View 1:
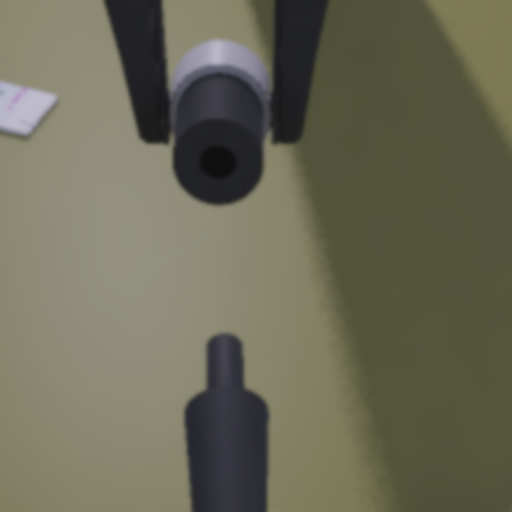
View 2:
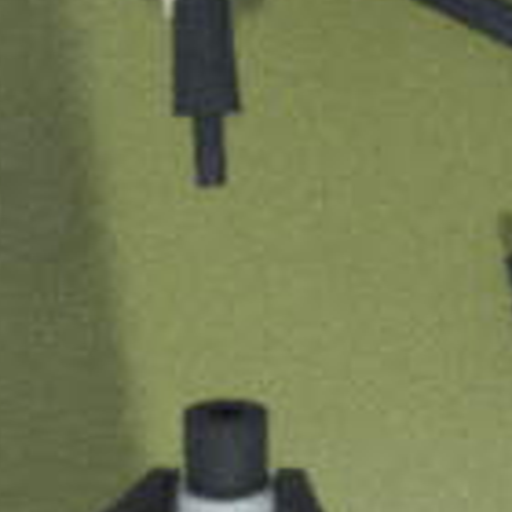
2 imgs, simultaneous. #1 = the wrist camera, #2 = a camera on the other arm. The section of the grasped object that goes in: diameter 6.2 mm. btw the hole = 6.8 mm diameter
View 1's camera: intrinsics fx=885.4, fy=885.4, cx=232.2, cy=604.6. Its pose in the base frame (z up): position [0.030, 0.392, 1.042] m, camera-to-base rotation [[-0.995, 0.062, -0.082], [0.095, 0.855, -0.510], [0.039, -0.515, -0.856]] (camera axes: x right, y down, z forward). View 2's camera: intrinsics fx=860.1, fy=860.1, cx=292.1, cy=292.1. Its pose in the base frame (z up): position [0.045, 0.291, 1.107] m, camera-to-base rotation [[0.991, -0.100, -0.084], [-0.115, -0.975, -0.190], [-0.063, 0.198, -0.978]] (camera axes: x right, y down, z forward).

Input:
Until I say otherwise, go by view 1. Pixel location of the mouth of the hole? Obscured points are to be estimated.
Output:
(218,163)

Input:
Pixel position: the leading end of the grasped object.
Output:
(224,345)

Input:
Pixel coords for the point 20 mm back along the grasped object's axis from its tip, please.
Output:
(227,444)

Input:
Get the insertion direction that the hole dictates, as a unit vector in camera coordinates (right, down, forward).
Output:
[0.02, -0.85, 0.52]

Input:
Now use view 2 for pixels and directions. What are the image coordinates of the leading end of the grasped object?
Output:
(211,187)

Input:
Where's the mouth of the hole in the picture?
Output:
(225,412)

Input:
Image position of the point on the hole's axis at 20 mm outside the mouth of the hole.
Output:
(223,316)

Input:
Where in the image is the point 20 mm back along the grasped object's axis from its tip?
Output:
(205,84)

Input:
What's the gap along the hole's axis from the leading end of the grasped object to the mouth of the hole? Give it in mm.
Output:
45 mm

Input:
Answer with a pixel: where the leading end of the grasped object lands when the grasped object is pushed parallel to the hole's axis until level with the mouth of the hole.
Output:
(216,406)

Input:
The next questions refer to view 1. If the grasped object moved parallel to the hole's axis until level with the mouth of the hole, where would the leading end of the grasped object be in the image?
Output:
(229,180)

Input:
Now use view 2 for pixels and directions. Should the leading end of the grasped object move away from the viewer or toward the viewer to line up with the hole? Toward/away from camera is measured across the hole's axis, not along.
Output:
Toward

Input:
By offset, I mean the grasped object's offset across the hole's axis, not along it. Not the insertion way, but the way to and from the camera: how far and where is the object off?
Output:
4 mm too far from the camera

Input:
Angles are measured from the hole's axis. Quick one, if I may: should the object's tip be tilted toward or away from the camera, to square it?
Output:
Away

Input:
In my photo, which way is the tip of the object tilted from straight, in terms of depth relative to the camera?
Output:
Toward the camera

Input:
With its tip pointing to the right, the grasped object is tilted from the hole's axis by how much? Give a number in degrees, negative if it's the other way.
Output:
2

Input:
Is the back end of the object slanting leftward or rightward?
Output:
It slants leftward.

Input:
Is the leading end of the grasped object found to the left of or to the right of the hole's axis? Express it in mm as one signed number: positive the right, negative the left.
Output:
-2

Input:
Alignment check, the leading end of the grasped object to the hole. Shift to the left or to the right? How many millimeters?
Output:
2 mm right

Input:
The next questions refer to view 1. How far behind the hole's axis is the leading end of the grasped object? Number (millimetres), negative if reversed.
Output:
3

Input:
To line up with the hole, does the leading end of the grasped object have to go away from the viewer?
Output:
No
